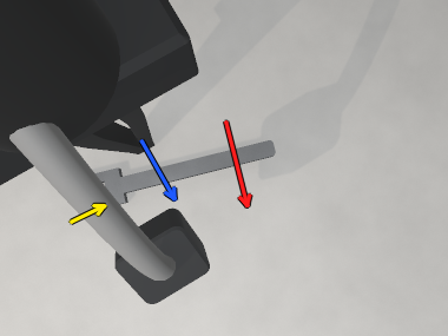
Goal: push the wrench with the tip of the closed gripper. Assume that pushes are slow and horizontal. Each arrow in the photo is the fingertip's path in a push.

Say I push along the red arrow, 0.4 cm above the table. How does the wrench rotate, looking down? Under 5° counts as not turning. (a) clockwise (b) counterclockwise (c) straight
a
